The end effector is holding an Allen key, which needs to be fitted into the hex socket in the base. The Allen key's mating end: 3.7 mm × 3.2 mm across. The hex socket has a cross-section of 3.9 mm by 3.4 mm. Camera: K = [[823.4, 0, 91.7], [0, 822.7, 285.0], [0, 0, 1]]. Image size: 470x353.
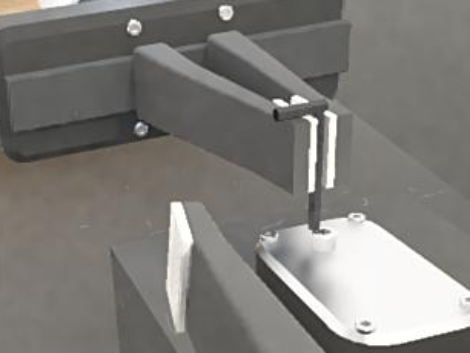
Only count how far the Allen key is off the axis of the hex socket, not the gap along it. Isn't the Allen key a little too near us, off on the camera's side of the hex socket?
No
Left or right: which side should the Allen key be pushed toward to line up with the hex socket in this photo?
right
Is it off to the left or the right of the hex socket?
left
